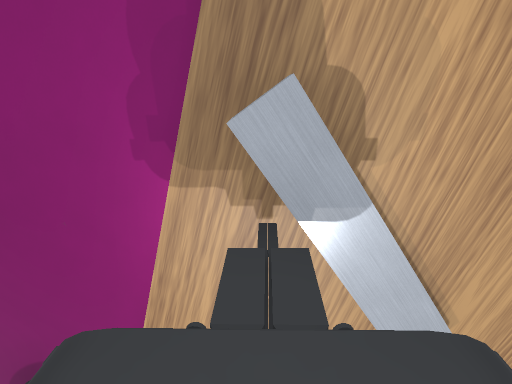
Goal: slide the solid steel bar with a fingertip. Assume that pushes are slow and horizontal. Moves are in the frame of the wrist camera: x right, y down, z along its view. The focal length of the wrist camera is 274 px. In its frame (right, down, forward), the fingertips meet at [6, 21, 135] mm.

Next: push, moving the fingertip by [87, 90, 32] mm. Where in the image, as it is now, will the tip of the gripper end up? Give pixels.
[407, 373]

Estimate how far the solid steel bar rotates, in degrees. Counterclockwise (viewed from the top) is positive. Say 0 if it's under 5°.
0
